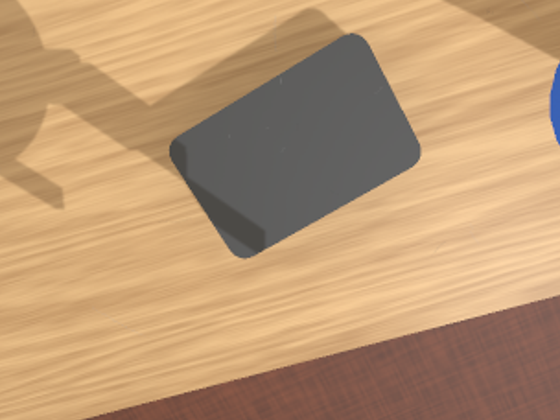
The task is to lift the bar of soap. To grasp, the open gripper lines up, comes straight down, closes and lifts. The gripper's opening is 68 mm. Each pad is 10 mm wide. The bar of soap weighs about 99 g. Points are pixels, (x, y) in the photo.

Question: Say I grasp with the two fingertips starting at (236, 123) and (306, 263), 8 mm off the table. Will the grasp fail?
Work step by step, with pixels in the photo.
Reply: Way in: a finger hits the bar of soap at (241, 120).
Answer: Yes.
